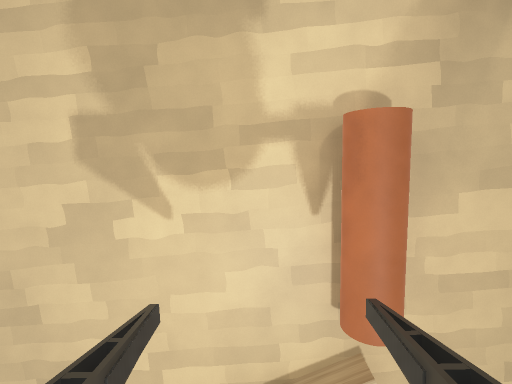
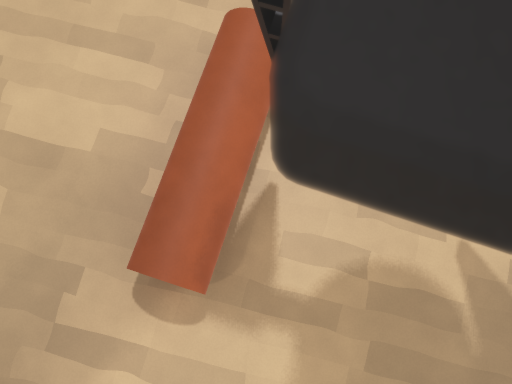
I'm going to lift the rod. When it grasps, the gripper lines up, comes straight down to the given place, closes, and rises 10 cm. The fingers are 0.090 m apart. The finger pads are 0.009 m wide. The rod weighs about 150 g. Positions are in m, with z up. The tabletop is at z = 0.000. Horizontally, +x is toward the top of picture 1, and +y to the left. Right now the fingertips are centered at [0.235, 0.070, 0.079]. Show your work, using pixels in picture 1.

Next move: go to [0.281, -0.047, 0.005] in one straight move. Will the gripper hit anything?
Path of the gripper's tip: [262, 310] to [430, 189]
Height above the table: 0.079 m to 0.005 m
After 0.122 m, a finger hits the rod at [343, 211].
Answer: Yes
